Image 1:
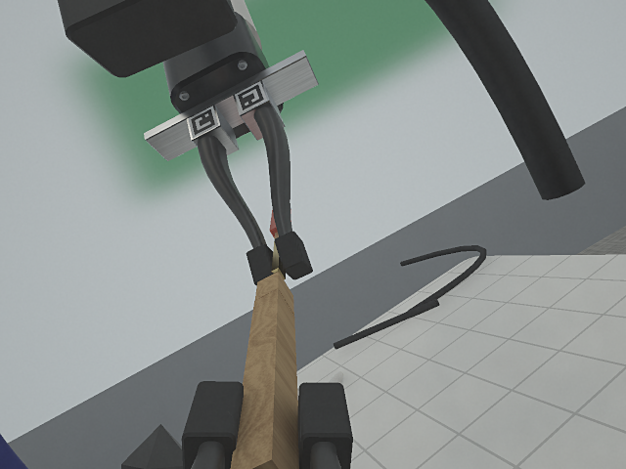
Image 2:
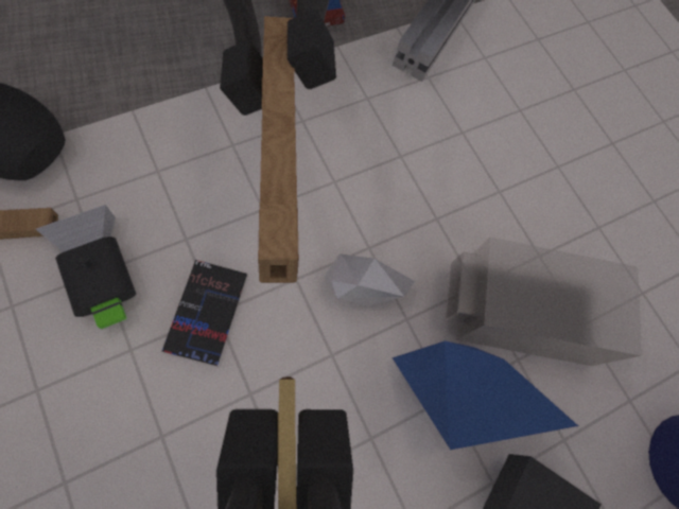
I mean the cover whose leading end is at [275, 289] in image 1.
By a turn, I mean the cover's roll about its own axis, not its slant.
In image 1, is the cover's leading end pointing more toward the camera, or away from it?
Away

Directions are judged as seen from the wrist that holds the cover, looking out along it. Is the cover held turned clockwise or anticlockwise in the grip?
Anticlockwise

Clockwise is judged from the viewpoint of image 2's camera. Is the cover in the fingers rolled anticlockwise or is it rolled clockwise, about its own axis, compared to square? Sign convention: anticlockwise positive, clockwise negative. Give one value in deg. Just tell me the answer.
-30.7

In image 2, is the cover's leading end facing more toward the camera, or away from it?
Toward
